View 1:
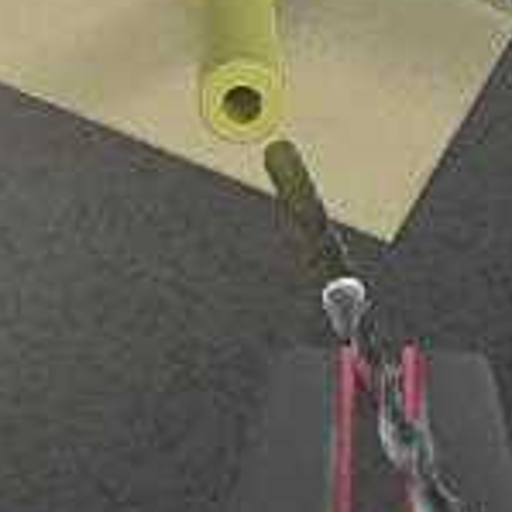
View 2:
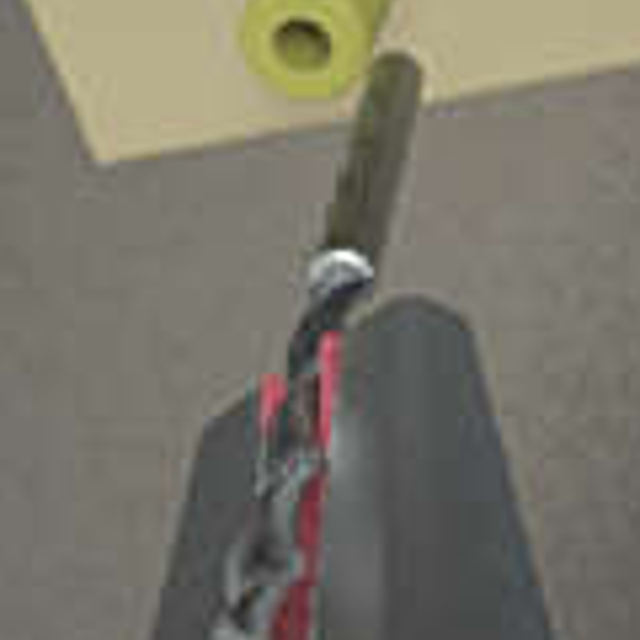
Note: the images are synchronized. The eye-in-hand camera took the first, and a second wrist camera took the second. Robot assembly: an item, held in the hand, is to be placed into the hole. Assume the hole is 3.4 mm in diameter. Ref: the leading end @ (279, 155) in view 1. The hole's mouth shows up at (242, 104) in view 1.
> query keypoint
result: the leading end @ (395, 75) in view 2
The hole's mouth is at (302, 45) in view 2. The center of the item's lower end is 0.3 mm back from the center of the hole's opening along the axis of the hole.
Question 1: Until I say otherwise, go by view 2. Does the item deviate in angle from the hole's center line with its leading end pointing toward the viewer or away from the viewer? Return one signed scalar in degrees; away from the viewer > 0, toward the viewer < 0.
7

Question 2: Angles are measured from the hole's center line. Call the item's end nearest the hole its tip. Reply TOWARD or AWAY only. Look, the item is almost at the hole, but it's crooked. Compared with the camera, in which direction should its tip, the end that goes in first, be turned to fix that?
TOWARD

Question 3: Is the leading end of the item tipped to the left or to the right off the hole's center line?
left

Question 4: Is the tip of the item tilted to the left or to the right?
The tip is tilted to the left.

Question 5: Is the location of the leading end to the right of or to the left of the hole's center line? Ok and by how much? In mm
right, 5.3 mm

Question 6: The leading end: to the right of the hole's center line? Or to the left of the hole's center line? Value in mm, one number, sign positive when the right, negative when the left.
5.3
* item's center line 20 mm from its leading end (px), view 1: (333, 275)
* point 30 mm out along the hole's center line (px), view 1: (261, 299)
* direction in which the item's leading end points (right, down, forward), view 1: [-0.24, -0.58, 0.78]
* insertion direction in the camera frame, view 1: [-0.11, -0.60, 0.79]
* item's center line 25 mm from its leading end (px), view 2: (337, 299)
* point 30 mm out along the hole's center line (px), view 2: (153, 369)
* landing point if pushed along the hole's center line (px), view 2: (397, 72)
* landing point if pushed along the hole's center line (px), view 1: (279, 153)

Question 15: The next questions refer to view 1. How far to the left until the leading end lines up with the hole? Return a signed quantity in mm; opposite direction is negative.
2.6

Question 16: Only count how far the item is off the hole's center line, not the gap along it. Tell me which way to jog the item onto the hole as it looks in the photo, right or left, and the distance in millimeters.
Left, 2.6 millimeters

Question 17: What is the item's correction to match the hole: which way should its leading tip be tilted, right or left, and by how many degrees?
Right, 8 degrees
